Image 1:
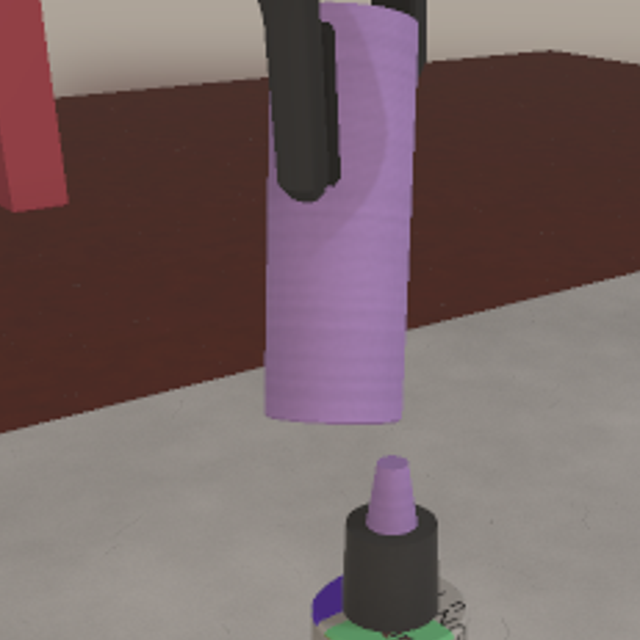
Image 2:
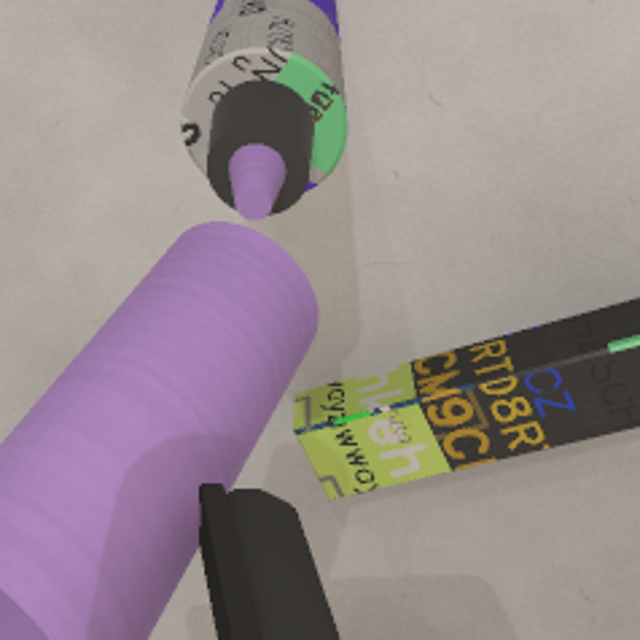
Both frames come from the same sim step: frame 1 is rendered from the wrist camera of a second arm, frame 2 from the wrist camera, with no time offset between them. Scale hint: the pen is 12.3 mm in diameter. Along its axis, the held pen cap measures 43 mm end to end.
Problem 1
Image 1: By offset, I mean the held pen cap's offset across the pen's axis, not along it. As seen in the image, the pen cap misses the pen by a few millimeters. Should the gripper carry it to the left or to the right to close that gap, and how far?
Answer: To the right, 6.9 mm
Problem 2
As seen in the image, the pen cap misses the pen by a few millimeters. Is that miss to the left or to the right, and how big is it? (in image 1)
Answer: To the left, 6.9 mm
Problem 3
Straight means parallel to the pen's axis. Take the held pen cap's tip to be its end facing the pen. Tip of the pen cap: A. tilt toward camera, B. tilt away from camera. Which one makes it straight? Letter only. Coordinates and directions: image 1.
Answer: B
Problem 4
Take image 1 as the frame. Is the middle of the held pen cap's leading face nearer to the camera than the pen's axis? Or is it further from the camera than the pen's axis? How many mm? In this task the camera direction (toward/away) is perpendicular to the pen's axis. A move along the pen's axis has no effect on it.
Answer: further, 3.5 mm
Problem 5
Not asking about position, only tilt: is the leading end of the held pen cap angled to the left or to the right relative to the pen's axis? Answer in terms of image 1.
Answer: left
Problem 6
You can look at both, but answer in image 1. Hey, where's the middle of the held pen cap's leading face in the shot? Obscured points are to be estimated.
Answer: (333, 418)
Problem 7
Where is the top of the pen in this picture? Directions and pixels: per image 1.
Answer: (392, 462)
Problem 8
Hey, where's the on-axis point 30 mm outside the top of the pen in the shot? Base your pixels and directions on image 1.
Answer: (396, 200)
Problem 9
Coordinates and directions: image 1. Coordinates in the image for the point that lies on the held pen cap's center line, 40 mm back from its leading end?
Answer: (344, 52)
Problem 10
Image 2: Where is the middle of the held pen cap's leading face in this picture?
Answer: (240, 292)
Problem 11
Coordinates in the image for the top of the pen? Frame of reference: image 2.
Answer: (253, 204)
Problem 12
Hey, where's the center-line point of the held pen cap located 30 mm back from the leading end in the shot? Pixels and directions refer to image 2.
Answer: (86, 512)
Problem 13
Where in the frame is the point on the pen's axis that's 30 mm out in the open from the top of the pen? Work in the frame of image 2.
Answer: (230, 396)
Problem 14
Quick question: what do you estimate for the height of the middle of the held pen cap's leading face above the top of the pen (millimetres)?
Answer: 4.1 mm
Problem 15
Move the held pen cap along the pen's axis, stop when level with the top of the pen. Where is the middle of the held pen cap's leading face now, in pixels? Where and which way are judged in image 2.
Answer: (243, 270)
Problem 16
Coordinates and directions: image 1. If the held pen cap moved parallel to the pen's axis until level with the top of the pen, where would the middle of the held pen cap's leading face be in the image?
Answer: (333, 449)
